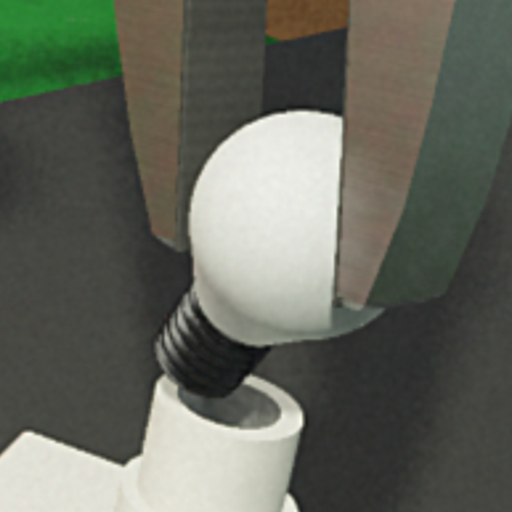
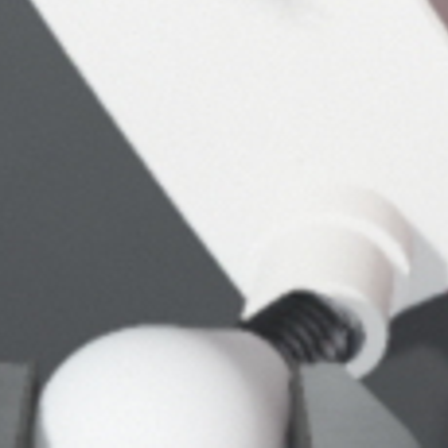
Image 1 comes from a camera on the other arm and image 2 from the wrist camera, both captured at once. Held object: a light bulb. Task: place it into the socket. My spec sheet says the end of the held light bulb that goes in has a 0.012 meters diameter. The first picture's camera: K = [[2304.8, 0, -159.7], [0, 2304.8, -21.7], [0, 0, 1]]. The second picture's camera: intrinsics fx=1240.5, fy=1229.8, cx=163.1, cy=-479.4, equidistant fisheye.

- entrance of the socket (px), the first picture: (229, 402)
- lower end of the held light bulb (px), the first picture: (196, 359)
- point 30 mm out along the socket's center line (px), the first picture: (278, 174)
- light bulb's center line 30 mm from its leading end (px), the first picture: (317, 208)
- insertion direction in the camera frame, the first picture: [-0.14, 0.94, 0.31]
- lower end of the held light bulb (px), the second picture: (316, 327)
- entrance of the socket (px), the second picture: (313, 334)
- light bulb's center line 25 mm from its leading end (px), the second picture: (170, 431)
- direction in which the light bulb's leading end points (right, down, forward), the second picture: [0.67, 0.02, 0.74]
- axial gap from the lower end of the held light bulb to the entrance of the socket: 6 mm
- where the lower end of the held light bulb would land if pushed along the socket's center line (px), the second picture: (322, 298)
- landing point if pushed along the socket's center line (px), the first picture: (186, 405)
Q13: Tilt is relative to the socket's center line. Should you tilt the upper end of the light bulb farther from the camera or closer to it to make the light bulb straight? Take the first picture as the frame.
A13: farther
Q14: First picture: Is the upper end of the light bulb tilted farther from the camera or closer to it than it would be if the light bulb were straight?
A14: closer
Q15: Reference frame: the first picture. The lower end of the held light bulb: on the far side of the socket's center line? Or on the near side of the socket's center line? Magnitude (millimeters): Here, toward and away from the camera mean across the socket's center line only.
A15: near side, 3 mm
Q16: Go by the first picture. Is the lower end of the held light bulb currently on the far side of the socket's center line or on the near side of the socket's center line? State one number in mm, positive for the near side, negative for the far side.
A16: 3
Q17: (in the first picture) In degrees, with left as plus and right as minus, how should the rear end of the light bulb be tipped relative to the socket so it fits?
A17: +19°
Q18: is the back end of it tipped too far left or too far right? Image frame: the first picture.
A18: right
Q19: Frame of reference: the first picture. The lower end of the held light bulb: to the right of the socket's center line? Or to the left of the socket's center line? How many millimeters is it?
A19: left, 5 mm
